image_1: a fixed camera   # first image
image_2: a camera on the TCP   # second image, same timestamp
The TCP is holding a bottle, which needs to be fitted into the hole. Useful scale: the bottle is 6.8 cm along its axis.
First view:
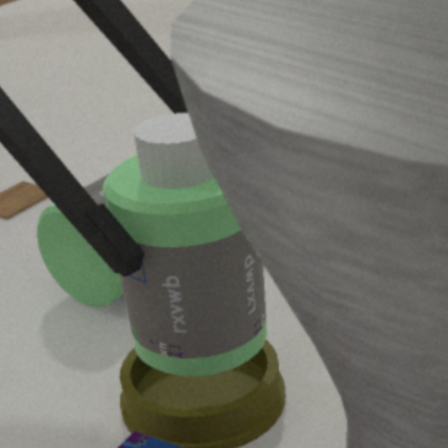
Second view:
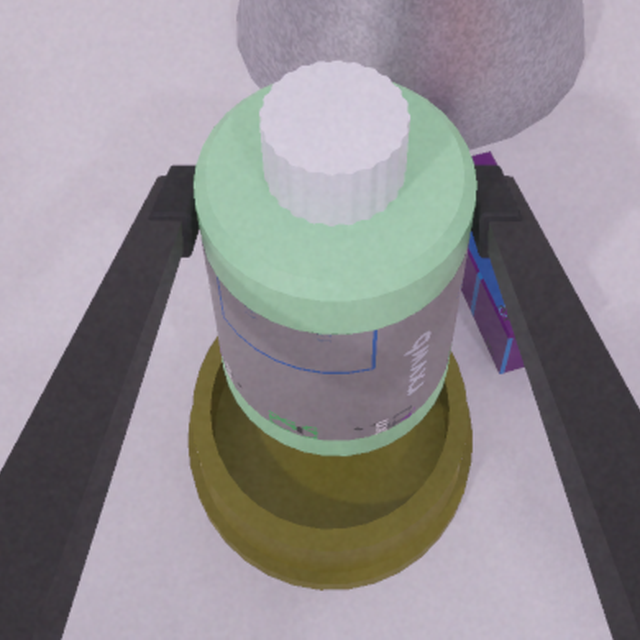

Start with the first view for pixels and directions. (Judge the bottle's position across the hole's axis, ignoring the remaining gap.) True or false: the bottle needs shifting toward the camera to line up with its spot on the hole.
False
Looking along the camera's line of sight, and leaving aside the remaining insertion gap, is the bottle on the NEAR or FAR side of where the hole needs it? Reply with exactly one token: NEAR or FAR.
NEAR
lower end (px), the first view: (201, 340)
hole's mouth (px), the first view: (199, 366)
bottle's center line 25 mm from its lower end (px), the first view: (192, 271)
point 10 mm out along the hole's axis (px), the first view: (195, 341)
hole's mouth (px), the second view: (329, 400)
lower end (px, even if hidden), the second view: (335, 345)
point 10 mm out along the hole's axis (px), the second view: (329, 376)
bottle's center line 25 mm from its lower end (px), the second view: (335, 274)
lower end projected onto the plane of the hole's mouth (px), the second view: (335, 377)
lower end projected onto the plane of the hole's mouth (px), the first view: (205, 373)
